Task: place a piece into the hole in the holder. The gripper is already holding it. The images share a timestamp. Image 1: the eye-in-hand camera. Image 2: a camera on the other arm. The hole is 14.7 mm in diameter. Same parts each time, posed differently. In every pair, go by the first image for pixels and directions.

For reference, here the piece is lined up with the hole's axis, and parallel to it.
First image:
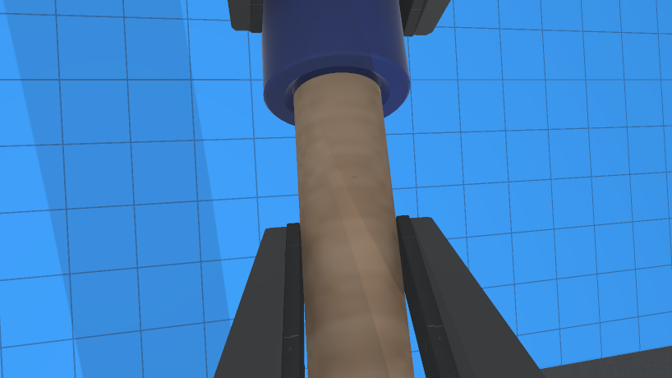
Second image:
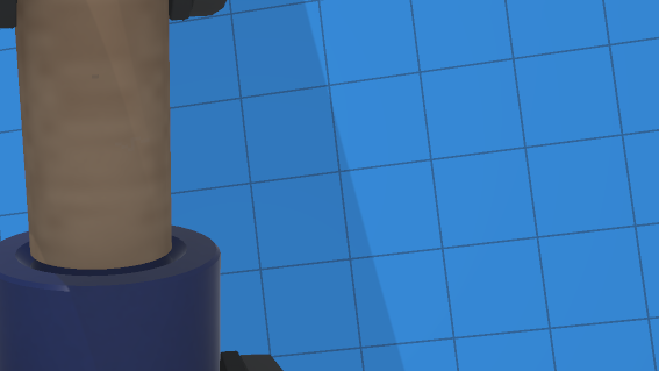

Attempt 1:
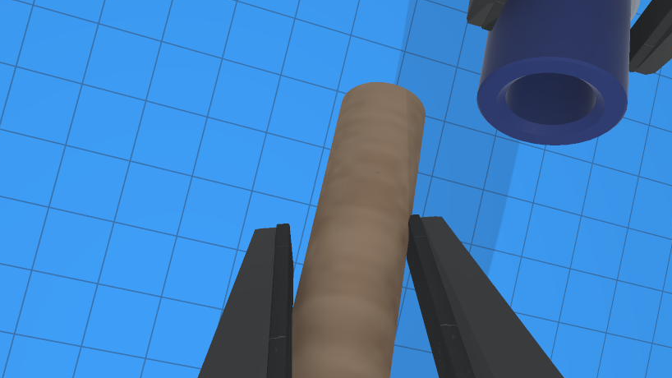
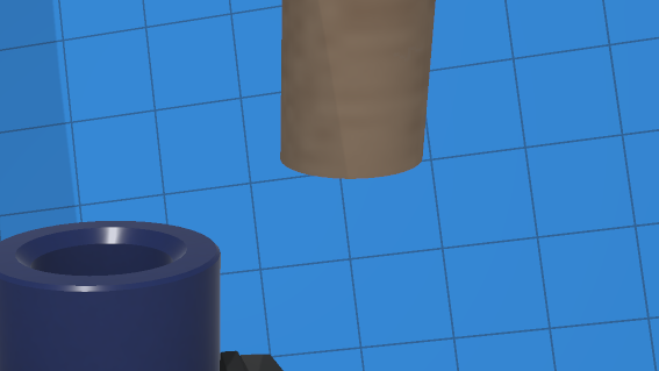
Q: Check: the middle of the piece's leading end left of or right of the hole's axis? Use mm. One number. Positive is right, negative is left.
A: -27

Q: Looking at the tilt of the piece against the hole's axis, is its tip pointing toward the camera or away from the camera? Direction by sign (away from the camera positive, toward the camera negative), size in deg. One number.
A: +6
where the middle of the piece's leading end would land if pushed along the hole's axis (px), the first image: (391, 78)
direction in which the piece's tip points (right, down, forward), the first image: [0.19, -0.81, 0.56]

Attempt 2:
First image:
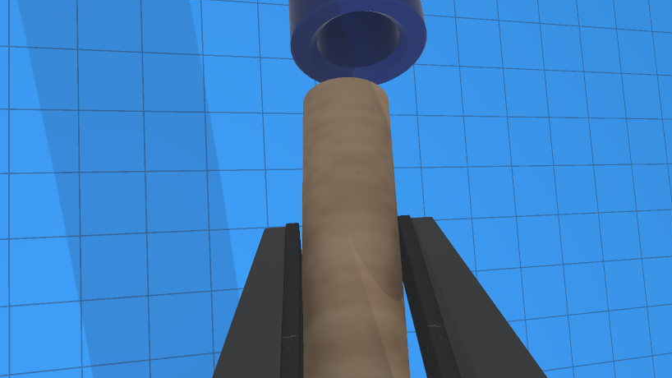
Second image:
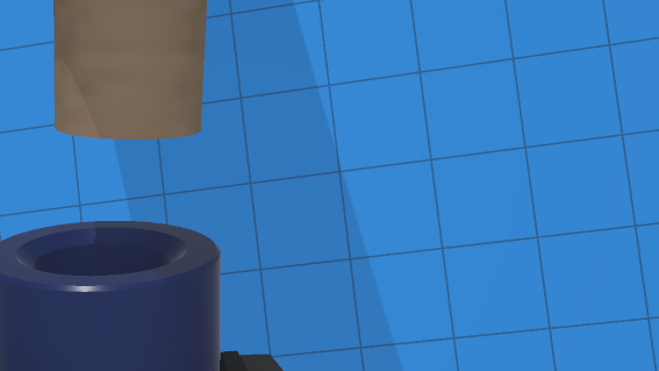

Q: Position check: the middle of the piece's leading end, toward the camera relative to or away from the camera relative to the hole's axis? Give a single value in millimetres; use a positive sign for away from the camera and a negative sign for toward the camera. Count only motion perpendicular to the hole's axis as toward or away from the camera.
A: 0

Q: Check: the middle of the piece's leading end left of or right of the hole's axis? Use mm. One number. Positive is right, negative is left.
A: -3

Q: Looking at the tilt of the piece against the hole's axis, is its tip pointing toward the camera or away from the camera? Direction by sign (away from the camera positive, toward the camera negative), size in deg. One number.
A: 0
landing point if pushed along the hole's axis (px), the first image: (340, 50)
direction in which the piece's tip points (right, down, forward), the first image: [-0.02, -0.86, 0.51]

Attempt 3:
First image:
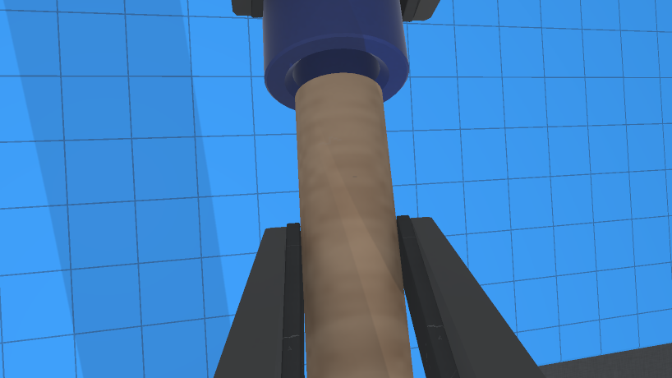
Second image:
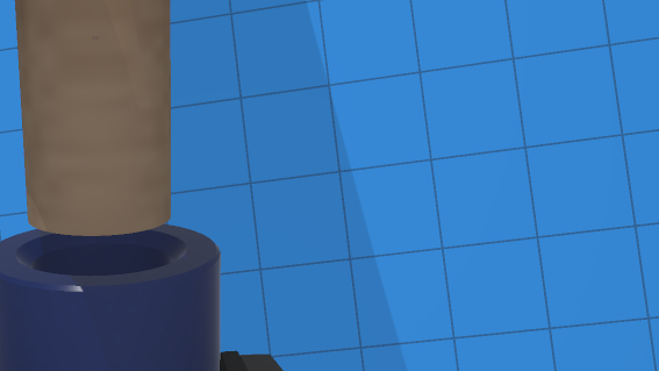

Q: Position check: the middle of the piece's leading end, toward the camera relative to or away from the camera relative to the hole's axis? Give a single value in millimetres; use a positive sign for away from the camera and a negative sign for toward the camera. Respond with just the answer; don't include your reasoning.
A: 0

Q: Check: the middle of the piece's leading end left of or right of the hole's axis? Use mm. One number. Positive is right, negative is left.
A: 0

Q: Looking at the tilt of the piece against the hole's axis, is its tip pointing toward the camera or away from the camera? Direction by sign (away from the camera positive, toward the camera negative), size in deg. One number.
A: 0
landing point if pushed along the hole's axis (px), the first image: (337, 80)
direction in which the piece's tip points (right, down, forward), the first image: [-0.06, -0.91, 0.42]

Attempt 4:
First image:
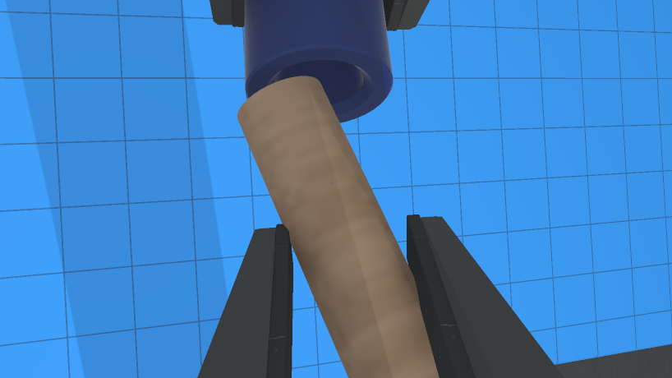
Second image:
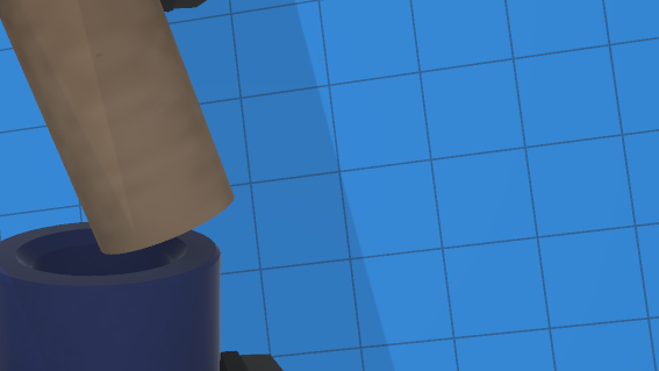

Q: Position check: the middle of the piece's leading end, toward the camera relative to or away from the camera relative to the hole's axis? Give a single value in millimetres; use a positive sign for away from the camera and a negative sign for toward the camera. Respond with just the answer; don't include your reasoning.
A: -2

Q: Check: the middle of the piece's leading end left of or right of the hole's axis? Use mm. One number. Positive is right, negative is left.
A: -7

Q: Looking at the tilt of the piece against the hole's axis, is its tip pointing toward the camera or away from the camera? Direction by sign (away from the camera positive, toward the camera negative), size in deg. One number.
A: -6
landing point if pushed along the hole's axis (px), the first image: (279, 88)
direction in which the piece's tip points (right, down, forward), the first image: [-0.40, -0.87, 0.28]

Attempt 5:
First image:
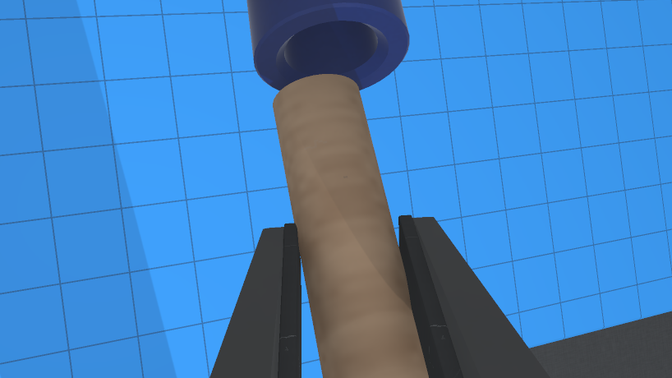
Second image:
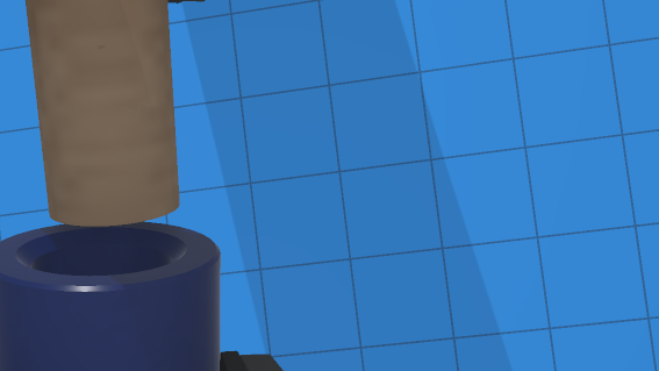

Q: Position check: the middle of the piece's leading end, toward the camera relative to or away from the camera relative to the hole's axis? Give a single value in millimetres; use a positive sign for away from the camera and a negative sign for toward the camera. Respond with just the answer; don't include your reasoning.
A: +8

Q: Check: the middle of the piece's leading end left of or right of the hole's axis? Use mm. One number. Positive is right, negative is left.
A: -4
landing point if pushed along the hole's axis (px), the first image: (314, 88)
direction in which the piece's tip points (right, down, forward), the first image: [-0.19, -0.90, 0.40]
